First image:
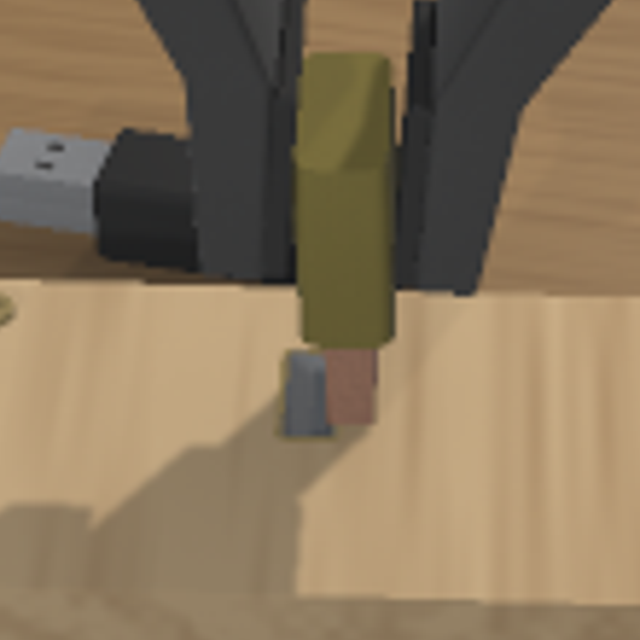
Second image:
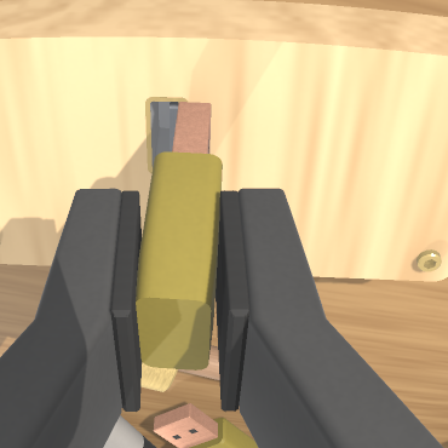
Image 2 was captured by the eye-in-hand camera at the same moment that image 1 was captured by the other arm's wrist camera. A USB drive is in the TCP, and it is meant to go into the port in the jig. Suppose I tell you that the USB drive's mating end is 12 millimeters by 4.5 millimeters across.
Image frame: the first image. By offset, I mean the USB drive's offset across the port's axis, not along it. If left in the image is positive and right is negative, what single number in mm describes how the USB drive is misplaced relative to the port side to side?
-4.1 mm

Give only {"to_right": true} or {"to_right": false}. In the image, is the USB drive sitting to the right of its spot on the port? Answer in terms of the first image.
{"to_right": true}

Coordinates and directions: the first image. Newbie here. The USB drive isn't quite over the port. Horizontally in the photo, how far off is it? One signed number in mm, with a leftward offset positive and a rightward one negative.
-4.1 mm

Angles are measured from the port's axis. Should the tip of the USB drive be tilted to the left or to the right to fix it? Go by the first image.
The tip should be tilted to the left.

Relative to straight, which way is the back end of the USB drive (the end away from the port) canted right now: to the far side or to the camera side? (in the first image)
Camera side

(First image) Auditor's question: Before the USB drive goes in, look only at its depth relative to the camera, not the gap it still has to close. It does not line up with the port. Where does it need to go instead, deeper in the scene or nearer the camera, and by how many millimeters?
Nearer the camera, 1.3 mm
